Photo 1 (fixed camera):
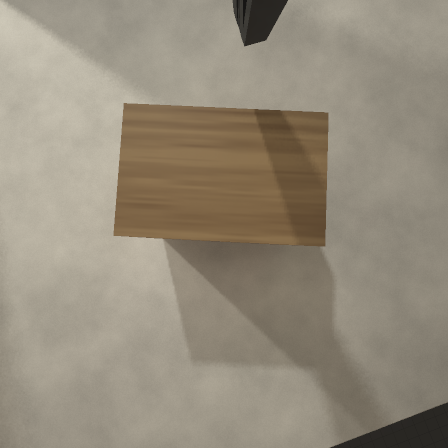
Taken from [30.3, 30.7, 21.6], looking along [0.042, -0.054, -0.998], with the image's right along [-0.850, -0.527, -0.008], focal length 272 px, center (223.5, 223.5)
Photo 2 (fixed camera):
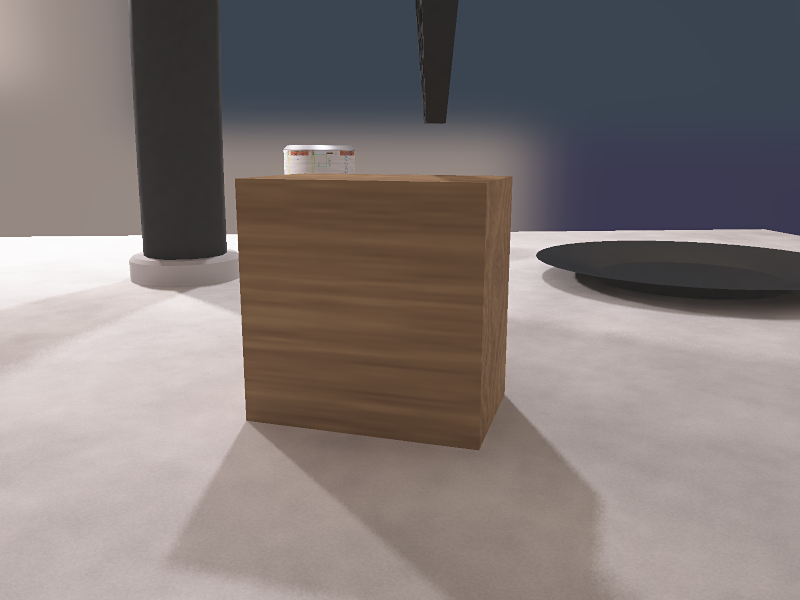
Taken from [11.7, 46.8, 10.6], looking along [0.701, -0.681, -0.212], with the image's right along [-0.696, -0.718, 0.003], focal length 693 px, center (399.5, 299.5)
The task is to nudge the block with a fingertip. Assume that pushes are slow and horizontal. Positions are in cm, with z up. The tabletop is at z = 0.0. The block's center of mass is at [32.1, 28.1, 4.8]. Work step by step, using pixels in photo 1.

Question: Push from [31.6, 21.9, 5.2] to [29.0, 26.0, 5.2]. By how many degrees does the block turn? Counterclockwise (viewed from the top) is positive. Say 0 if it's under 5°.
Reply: Center of mass: [223, 192]
Path: [282, 112] to [283, 189]
Looking along the push, its line passes 3.7 cm left of the center of mass.
Pushing on the left turns it clockwise.
Answer: -36
